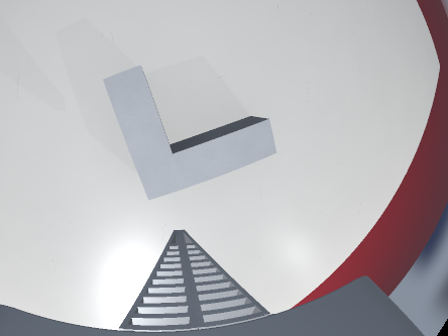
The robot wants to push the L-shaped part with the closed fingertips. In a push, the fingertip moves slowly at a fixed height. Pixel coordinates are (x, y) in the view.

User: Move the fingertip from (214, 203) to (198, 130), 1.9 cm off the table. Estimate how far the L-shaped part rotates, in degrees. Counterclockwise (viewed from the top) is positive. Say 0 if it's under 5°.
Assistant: 15
